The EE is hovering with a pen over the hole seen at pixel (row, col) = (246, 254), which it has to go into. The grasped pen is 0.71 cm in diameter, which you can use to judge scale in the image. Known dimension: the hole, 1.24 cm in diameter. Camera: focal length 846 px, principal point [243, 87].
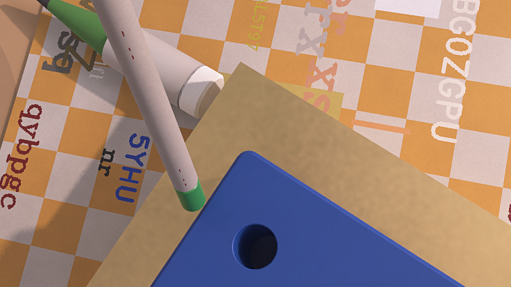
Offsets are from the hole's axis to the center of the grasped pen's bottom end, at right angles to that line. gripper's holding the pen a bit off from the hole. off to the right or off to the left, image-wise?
to the left
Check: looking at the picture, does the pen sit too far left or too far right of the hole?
Too far left
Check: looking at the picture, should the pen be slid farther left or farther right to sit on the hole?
Farther right
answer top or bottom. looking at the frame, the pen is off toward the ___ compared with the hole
top
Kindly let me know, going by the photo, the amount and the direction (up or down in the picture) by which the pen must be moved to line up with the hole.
Down, 12.6 mm
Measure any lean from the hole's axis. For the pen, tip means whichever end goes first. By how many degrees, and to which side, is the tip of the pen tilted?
2.0° to the left
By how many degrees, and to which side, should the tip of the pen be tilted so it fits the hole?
2.0° to the right
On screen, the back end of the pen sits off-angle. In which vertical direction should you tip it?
Down
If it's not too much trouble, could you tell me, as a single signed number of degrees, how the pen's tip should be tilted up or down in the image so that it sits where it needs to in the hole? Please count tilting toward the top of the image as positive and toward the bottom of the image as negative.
+16.6°
